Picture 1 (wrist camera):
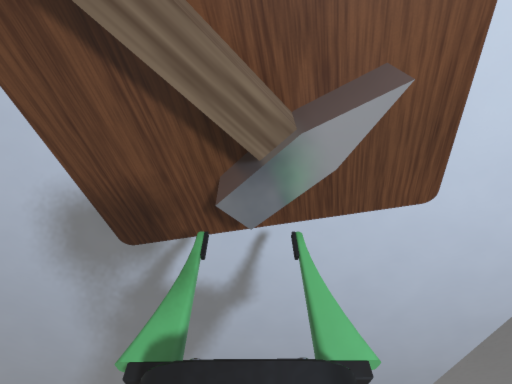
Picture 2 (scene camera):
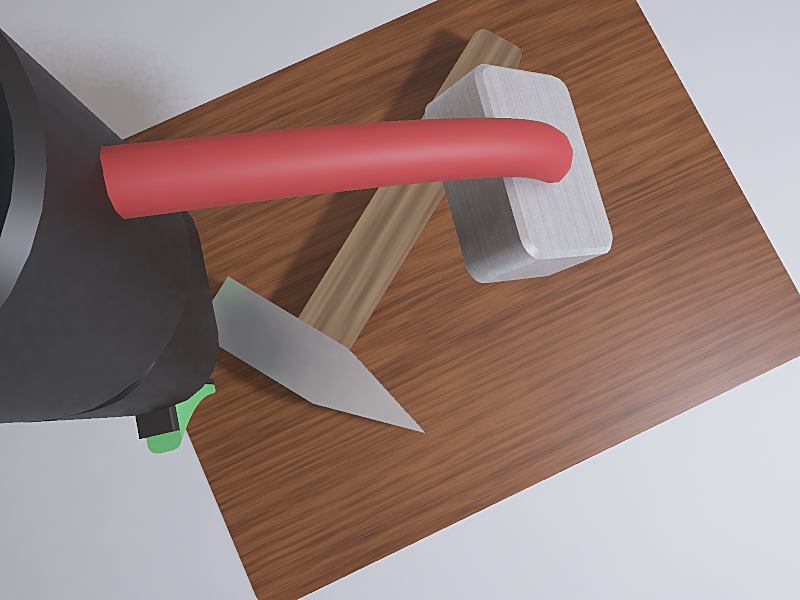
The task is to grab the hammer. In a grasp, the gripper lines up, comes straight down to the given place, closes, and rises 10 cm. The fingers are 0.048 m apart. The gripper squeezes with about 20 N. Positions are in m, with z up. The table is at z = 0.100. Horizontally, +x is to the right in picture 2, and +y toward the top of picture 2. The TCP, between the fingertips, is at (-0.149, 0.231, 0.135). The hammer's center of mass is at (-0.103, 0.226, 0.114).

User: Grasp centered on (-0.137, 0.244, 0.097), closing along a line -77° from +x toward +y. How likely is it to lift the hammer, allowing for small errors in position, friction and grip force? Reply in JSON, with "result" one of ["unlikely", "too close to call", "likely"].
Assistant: {"result": "unlikely"}
